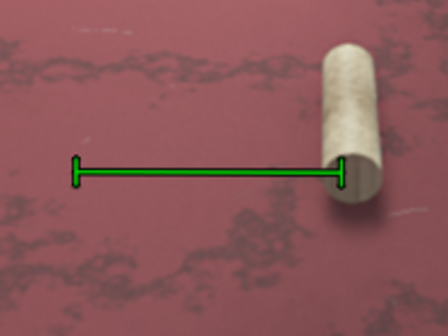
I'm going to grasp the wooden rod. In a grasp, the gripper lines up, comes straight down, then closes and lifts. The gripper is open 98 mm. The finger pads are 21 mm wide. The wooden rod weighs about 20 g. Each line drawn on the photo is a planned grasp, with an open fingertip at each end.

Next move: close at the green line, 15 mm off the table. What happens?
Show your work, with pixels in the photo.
Open fingertips: (76, 171) and (341, 172)
Way in: a finger hits the wooden rod at (351, 142).
Answer: A finger hits the wooden rod on the way in.
